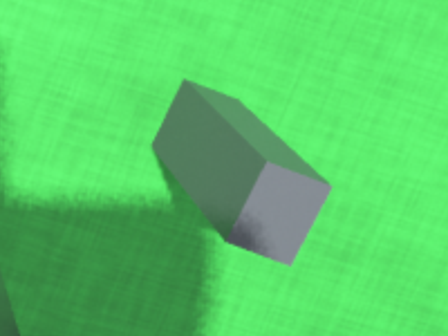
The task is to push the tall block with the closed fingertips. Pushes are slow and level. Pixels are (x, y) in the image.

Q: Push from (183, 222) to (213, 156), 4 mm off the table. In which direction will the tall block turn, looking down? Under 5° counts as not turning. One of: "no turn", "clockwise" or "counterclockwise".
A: counterclockwise

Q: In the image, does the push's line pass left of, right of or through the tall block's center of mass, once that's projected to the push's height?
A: Right of it

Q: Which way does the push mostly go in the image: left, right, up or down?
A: up
